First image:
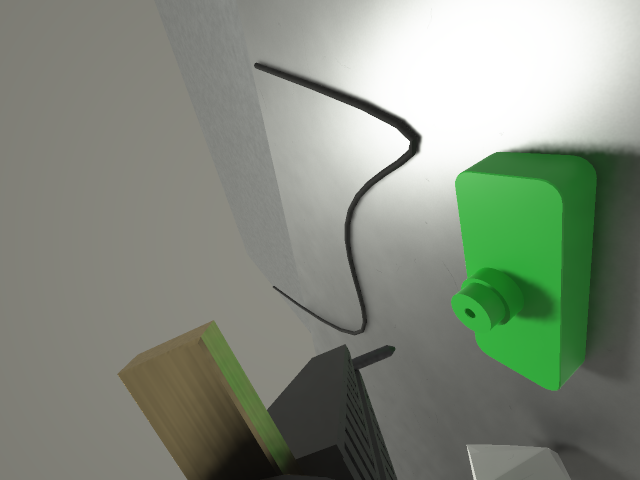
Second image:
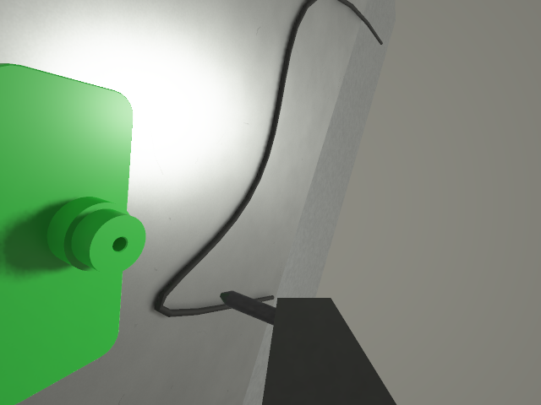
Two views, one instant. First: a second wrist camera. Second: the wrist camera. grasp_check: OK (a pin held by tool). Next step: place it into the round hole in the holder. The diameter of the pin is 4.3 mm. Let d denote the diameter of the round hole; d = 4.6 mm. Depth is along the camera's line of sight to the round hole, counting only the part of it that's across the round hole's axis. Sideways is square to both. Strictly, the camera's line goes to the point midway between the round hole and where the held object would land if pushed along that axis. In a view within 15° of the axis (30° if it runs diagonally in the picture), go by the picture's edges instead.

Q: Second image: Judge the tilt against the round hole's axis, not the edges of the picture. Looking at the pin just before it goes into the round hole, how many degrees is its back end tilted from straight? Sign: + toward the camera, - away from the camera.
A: -15°
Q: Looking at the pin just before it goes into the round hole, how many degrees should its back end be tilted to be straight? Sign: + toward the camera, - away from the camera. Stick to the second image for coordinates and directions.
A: +15°
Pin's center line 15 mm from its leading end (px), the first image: (359, 362)
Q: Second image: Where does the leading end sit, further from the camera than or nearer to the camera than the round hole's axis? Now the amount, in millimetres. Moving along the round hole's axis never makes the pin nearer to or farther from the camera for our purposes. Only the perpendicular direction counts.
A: Further, 7.6 mm
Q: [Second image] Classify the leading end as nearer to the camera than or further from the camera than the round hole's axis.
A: Further
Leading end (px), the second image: (220, 294)
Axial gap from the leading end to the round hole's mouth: 35.6 mm
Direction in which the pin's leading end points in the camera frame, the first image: [0.93, -0.30, 0.20]
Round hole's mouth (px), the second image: (120, 244)
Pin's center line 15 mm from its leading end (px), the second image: (271, 315)
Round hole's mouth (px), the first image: (470, 313)
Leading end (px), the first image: (394, 348)
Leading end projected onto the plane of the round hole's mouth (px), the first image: (457, 298)
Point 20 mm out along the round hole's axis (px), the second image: (166, 264)
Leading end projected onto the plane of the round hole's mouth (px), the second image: (134, 256)
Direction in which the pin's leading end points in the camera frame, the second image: [-0.93, -0.30, 0.20]
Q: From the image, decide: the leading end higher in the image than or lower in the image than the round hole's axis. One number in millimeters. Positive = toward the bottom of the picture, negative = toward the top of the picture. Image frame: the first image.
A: -7.7
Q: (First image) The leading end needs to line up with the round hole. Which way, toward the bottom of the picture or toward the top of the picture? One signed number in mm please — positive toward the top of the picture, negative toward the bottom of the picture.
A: -7.7
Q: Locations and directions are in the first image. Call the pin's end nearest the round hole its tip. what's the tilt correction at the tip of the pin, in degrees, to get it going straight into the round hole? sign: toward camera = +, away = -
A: -3°
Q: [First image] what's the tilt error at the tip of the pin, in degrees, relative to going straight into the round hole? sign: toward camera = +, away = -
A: +3°
